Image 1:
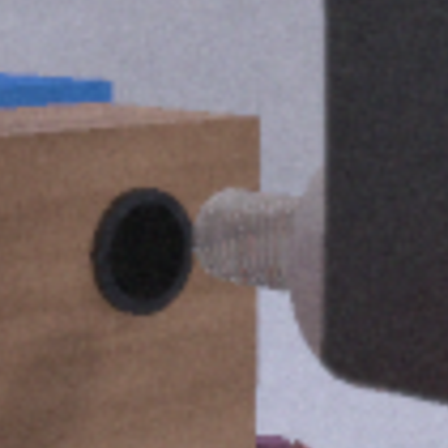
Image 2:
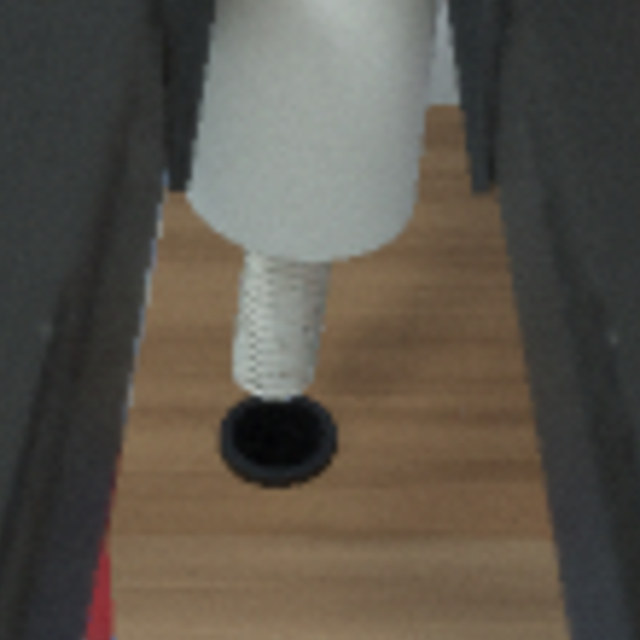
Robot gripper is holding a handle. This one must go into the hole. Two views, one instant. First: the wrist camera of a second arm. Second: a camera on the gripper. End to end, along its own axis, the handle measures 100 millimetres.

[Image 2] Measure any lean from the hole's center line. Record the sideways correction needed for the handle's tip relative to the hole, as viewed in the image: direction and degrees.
Right, 7°
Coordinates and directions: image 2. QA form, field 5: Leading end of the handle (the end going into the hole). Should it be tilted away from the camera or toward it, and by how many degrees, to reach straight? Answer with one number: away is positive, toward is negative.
-2°
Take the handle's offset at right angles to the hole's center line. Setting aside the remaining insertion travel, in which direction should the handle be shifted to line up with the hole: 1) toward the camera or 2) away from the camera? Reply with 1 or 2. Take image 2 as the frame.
2
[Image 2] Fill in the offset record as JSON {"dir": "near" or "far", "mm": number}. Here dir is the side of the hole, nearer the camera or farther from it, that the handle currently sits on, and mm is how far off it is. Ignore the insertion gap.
{"dir": "near", "mm": 2.7}
